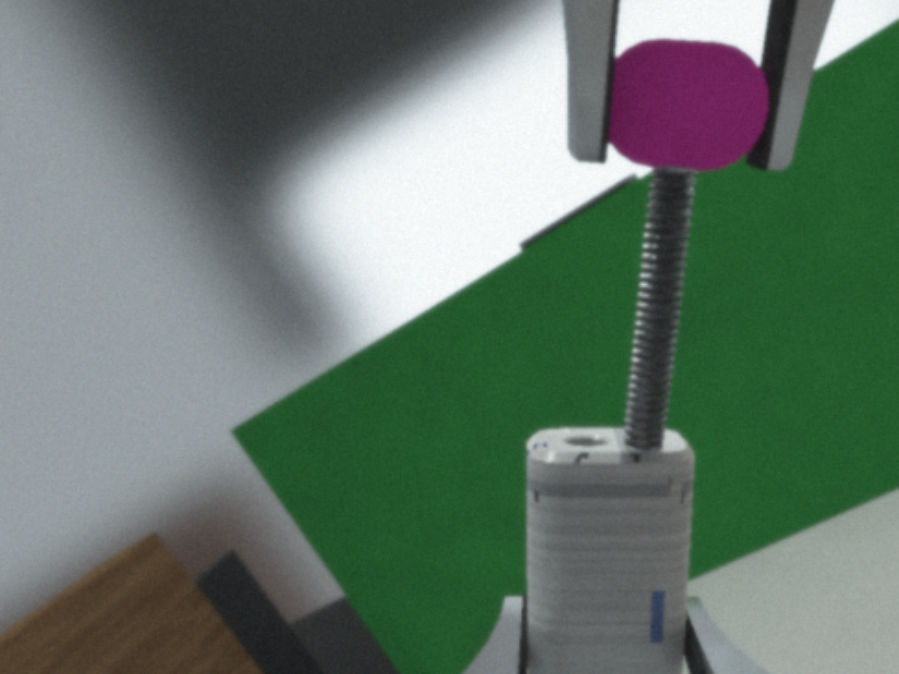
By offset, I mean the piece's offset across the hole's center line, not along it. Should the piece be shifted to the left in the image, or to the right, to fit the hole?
It should be shifted to the left.
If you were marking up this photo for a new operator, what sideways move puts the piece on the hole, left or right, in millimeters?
Left, 6.8 mm
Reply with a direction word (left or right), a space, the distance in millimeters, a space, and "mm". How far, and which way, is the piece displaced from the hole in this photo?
right 6.8 mm
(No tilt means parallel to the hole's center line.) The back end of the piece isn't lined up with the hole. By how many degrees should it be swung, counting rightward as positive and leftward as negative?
-4°
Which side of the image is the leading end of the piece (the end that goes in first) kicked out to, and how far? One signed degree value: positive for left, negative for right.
4°
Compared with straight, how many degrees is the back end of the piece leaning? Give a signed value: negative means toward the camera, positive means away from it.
-9°
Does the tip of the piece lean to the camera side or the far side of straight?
It leans to the far side, by 9°.
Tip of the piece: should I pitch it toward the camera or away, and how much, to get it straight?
Toward, 9°
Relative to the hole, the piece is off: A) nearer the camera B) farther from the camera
A
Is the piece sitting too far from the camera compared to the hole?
No
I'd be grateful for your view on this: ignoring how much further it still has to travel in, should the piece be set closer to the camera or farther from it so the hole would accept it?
farther
